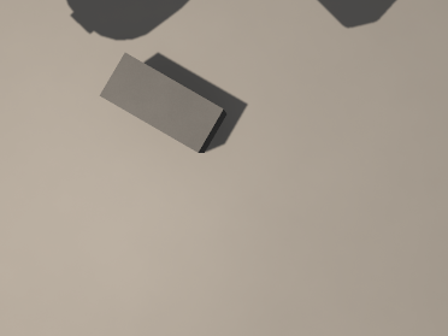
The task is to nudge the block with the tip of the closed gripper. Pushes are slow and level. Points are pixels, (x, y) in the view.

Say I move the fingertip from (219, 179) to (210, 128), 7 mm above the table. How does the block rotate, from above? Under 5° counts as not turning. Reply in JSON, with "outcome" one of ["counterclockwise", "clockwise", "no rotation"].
{"outcome": "counterclockwise"}
